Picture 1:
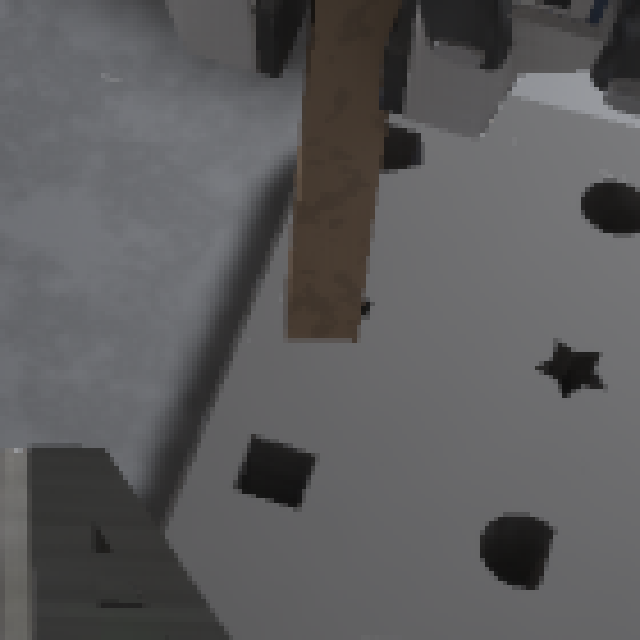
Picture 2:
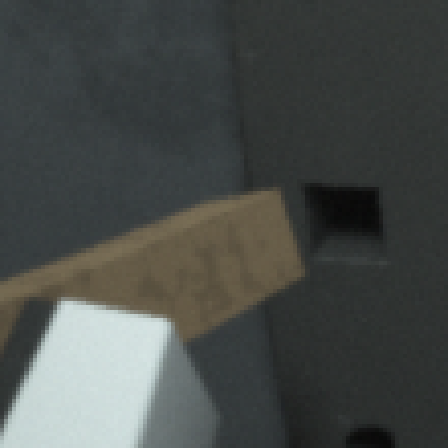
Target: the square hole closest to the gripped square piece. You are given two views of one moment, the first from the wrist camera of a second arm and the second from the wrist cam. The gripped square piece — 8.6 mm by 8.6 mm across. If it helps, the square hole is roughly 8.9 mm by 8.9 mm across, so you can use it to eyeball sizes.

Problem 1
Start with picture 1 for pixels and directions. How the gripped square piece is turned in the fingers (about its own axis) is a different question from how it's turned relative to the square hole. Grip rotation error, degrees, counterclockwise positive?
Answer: +18°

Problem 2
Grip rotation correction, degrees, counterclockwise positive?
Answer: -18°

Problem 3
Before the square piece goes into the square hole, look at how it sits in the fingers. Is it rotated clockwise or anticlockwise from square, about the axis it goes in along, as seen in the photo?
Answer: It's rotated anticlockwise from square.

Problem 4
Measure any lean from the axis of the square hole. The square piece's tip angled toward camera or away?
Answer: toward

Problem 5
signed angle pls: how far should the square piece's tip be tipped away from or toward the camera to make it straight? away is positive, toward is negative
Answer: +7°

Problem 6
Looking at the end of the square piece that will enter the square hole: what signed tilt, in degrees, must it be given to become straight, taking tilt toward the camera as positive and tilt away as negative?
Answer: -7°

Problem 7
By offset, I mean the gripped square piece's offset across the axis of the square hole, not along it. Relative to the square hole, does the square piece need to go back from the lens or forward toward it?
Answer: Forward toward the lens, 8 mm.

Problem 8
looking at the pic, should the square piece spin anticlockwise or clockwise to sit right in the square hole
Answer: clockwise

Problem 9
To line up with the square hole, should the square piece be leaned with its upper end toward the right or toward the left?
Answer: Its upper end should be leaned toward the right.

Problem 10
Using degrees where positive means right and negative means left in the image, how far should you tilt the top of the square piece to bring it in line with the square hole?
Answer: 6°

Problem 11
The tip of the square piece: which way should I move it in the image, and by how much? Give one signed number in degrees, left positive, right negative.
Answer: 6°
